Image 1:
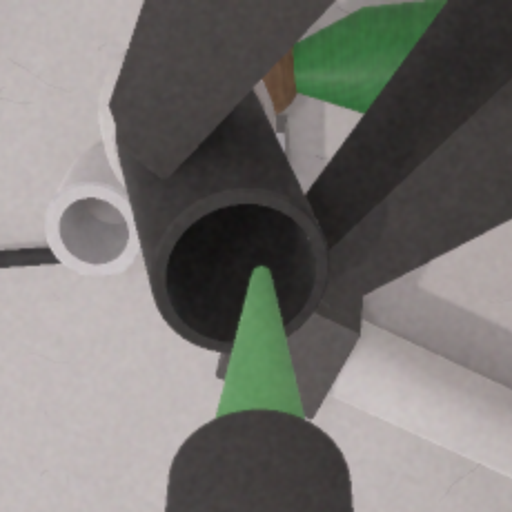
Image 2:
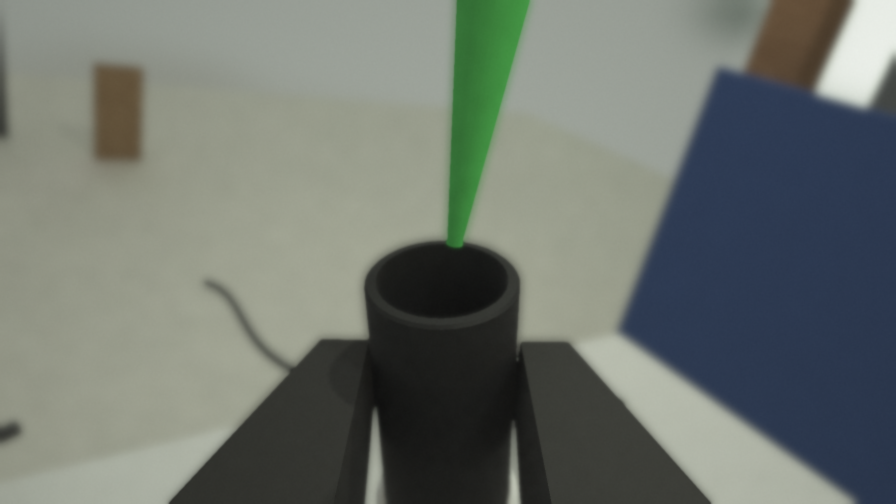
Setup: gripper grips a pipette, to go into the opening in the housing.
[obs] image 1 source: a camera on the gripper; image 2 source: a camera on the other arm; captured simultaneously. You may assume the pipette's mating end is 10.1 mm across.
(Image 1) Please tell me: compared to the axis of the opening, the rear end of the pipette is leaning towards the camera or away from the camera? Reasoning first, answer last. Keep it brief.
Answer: If it were straight, the pipette would be seen about 29° from end-on
It's seen about 25° from end-on
Its rear end leans 29 - 25 = 4° towards the camera, so its tip points away from the camera
Answer: Towards

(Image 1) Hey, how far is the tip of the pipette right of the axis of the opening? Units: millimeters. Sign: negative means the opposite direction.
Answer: +2.1

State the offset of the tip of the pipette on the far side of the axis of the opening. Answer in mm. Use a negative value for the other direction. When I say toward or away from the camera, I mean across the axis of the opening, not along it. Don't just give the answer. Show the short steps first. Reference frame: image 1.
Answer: Image 1: tip at (261, 275), opening at (241, 275)
Image 2: tip at (454, 243), opening at (442, 277)
Let g be the gap along the axis, d the offset away from image 1's camera, and s the offset to the right in image 1
s ≈ 2.1 mm
In image 1 it looks 0.7 mm out along the axis: 0.48 g + 0.88 d - 0.01 s = 0.7
In image 2 it looks 4.1 mm out along the axis: 0.83 g + 0.29 d - 0.48 s = 4.1
Solving: g = 7.2 mm, d = -3.1 mm
Answer: -3.1

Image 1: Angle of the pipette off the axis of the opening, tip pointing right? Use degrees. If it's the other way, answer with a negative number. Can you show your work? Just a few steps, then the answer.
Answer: Tip at (261, 275)
30 mm back along its center line: (260, 419)
If it were straight, that would be at (318, 424)
The difference has a component of 53.0 px left
At about 10.98 px/mm, that's 53.0 / 10.98 = 4.8 mm
Its rear end leans asin(4.8 / 30) = 9° that way, so its tip points right
Answer: +9
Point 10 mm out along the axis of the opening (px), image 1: (256, 317)
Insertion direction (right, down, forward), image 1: [-0.18, -0.61, 0.77]
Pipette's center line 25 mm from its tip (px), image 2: (488, 27)
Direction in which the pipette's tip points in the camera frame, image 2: [-0.14, 0.89, 0.43]
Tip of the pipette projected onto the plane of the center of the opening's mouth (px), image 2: (454, 292)
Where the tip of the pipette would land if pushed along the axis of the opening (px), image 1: (250, 245)

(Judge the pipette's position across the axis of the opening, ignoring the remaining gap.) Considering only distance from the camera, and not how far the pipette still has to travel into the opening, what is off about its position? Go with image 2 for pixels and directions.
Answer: It is too close to the camera

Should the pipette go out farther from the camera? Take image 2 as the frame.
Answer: Yes

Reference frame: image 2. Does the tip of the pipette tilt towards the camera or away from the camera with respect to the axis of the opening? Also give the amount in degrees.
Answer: Towards, 6°
